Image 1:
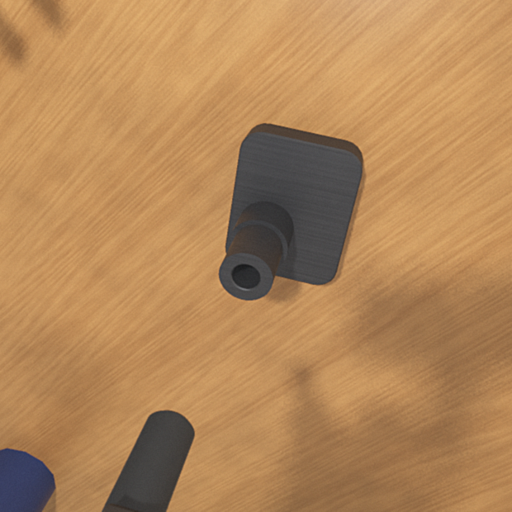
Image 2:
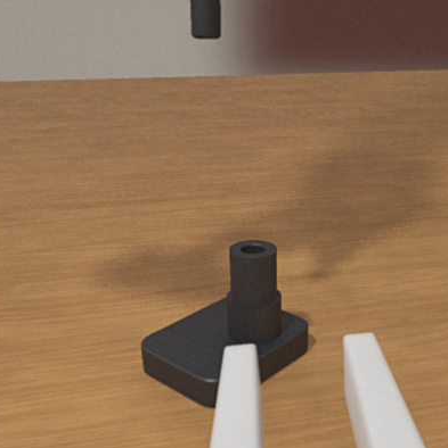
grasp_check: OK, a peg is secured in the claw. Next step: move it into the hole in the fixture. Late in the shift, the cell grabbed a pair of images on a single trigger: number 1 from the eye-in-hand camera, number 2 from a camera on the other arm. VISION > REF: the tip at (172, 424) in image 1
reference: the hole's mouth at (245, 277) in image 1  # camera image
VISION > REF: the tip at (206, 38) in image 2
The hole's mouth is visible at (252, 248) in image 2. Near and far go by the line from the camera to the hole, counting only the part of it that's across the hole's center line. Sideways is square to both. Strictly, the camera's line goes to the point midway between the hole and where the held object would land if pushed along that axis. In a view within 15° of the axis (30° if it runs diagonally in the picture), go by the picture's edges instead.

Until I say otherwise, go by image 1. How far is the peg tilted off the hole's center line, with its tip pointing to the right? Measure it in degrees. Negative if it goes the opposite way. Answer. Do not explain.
0

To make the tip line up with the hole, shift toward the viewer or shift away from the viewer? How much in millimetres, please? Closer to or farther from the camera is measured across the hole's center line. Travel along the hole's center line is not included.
20.4 mm away

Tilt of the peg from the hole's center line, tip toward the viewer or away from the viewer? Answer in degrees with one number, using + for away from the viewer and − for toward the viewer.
-2
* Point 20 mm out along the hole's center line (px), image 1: (232, 310)
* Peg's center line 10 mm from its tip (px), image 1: (153, 468)
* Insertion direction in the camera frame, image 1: [0.16, -0.40, 0.90]
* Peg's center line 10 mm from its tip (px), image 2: (205, 7)
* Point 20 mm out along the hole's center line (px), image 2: (252, 204)
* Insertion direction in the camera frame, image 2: [-0.01, 0.91, 0.42]
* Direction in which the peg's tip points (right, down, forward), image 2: [-0.03, 0.91, 0.41]
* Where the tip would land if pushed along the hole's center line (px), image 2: (216, 263)
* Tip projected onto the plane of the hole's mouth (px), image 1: (256, 230)

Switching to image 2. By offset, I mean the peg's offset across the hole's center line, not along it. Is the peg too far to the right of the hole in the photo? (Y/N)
N

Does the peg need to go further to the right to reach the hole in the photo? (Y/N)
Y
